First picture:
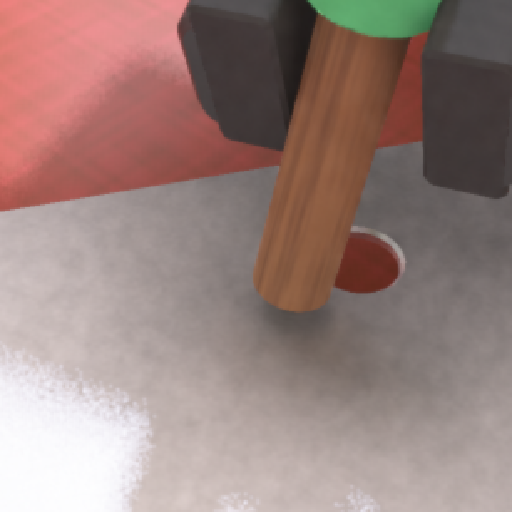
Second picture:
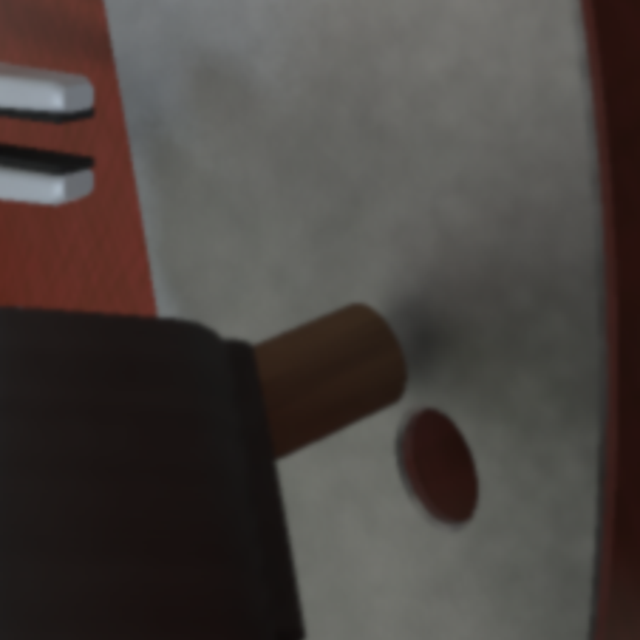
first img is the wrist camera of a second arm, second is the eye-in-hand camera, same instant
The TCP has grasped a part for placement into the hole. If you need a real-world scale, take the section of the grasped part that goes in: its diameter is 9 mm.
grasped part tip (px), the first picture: (291,282)
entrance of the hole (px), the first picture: (357,258)
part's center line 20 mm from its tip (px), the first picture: (331,142)
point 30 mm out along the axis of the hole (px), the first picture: (392,50)
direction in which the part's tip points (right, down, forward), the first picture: [-0.16, 0.75, 0.65]
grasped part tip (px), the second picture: (372,354)
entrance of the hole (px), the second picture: (435,469)
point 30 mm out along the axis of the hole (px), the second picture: (105,584)
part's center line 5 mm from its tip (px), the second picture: (324,376)
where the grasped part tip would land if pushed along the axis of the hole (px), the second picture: (397,346)
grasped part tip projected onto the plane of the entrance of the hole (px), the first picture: (290,299)

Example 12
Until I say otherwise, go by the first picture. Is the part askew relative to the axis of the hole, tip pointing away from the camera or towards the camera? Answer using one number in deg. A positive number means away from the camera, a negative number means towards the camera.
-4

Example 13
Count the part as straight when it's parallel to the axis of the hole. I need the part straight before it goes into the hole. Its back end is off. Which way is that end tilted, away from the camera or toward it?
Away from the camera.

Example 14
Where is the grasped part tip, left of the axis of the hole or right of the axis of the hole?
left

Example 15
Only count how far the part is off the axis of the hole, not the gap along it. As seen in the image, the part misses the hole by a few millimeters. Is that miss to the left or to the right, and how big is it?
To the left, 7.1 mm

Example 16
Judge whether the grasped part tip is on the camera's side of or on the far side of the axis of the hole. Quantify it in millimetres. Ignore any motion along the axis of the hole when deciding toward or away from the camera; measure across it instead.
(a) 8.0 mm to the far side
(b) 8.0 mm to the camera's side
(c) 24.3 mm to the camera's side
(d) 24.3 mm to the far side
b

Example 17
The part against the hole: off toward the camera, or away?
toward the camera

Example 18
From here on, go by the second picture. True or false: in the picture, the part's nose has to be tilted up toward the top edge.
False

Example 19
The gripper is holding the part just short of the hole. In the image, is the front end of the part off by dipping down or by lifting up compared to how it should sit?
up

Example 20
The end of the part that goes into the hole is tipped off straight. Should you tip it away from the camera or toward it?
away

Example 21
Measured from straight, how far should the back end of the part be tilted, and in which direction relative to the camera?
3°, toward the camera
